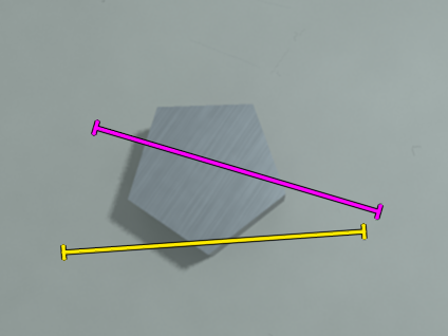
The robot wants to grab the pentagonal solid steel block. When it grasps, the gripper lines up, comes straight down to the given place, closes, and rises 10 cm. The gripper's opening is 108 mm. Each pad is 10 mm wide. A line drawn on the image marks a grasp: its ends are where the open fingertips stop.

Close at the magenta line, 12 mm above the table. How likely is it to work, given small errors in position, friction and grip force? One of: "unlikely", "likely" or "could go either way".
likely
